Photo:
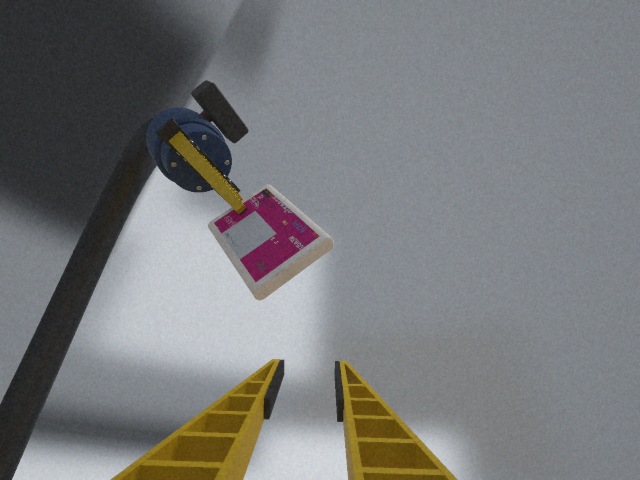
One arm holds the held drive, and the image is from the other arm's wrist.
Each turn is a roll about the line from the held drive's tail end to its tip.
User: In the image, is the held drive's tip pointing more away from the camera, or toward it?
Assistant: toward
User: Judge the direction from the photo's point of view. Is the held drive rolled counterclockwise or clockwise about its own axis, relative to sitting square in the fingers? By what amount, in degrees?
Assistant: clockwise, 11 degrees
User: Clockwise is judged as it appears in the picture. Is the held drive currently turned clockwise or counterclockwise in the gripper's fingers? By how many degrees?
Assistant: clockwise, 11 degrees
